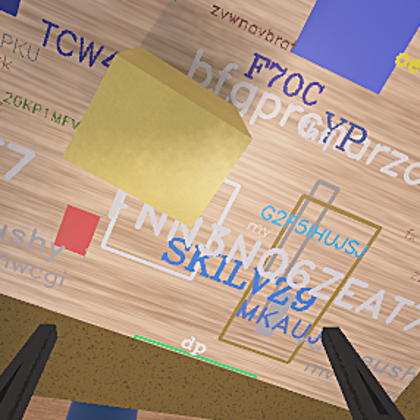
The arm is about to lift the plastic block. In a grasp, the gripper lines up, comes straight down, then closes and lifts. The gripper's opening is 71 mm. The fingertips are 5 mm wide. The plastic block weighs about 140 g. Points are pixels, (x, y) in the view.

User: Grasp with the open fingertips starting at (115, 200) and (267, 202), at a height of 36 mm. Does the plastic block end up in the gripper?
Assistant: No.
